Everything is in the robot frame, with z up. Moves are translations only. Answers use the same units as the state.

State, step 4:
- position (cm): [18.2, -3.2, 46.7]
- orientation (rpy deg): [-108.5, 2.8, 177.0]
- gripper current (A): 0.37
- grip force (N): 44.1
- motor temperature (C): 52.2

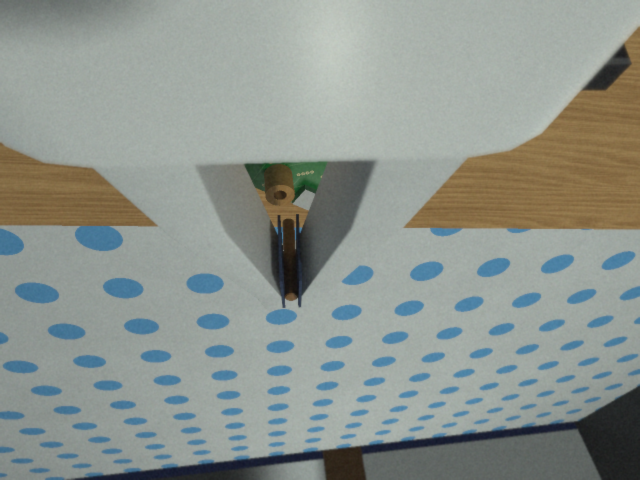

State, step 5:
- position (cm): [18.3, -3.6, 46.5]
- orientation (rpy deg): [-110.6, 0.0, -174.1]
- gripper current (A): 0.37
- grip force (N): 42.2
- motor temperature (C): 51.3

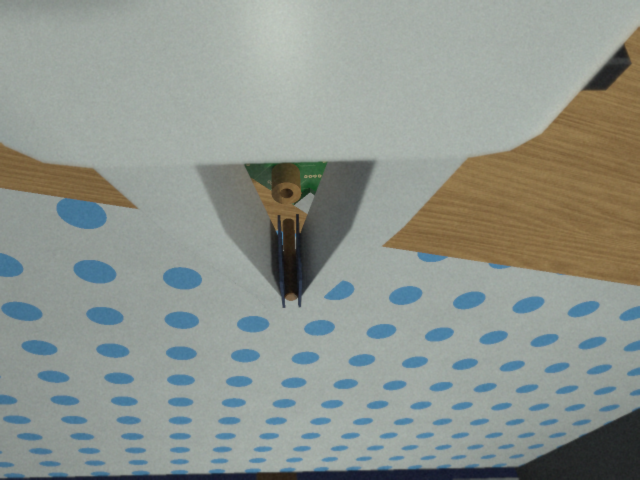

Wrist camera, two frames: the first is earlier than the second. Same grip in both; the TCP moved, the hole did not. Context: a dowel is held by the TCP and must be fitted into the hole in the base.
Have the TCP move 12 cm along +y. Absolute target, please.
[18.3, 8.4, 46.5]
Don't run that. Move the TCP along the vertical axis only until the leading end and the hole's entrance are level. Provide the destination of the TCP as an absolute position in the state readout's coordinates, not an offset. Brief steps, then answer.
Now at [18.3, -3.6, 46.5]
Move by [0.0, 0.0, -0.9]
x: 18.3 + 0.0 = 18.3
y: -3.6 + 0.0 = -3.6
z: 46.5 - 0.9 = 45.6
Answer: [18.3, -3.6, 45.6]
